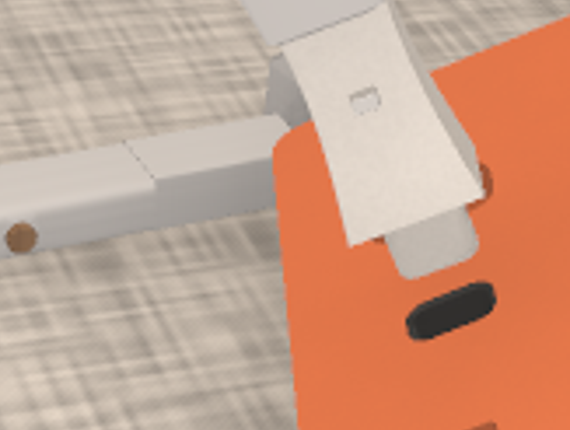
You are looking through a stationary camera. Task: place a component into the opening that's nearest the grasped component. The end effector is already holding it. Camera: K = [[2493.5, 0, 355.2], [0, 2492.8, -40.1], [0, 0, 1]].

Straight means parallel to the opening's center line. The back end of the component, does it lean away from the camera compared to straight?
Yes
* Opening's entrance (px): (450, 310)
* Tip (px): (439, 256)
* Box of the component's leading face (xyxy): [401, 234, 477, 278]
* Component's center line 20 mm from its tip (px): (378, 115)
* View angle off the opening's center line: 56 deg
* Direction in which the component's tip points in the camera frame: [0.36, 0.86, 0.36]
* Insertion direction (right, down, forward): [0.39, 0.81, 0.43]
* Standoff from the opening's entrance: 7.5 mm
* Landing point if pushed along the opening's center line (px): (462, 304)
